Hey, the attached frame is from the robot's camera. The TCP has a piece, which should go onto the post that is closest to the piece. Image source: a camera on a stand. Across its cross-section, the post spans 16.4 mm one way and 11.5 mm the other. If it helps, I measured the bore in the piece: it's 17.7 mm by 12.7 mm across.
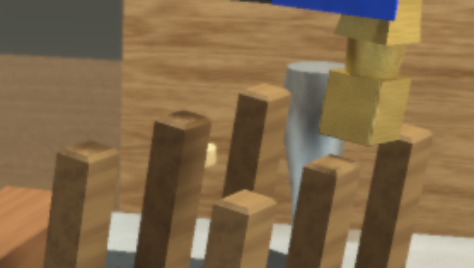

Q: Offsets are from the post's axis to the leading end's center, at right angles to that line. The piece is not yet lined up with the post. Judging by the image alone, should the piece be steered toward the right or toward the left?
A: Toward the left
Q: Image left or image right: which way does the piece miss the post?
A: Image right
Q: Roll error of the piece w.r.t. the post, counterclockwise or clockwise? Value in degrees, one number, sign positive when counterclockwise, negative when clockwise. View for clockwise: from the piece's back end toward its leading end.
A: 0
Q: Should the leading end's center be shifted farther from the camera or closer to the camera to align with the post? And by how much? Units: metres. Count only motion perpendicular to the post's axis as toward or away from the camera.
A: Closer, 0.0141 m
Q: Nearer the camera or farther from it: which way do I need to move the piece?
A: Nearer the camera.
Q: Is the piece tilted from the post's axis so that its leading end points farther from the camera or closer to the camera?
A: Closer
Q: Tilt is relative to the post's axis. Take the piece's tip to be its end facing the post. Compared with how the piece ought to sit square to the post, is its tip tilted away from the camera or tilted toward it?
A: Toward it
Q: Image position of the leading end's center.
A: [358, 136]
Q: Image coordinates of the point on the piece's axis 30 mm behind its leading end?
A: [377, 39]
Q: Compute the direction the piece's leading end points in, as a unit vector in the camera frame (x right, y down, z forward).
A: [-0.14, 0.94, 0.33]
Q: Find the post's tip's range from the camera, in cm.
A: 55.7 cm
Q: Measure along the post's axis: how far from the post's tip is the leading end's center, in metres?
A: 0.0049 m
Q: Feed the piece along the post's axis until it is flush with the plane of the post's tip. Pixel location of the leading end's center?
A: [355, 152]
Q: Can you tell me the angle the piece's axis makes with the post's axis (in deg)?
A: 6 degrees
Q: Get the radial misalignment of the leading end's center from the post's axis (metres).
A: 0.0154 m
